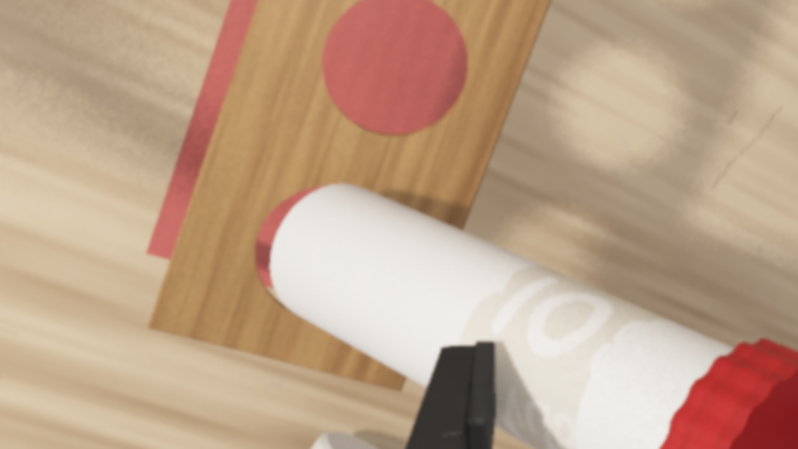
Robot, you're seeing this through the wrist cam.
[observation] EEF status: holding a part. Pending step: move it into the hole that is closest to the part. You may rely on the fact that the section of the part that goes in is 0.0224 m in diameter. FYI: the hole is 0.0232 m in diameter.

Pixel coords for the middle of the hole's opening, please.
(328, 254)
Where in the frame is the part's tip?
(329, 250)
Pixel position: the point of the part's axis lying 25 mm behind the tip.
(427, 299)
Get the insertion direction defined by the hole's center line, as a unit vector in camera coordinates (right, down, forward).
[-0.31, -0.32, 0.90]
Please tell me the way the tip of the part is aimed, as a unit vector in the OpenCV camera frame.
[-0.73, -0.29, 0.62]
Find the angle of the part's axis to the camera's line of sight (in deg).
39
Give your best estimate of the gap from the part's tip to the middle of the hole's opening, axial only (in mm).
7.6
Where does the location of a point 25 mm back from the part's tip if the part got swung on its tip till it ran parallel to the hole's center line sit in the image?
(344, 306)
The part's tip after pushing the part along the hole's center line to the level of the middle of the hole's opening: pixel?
(325, 235)
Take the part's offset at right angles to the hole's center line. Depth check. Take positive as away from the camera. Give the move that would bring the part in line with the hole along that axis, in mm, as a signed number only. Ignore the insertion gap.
+3.2
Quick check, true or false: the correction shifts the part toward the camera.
False
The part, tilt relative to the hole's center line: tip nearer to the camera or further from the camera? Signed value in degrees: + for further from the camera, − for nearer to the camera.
-9
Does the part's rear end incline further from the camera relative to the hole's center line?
yes
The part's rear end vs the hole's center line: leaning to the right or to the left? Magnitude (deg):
28° right
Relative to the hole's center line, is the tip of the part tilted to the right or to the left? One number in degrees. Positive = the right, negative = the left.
-28
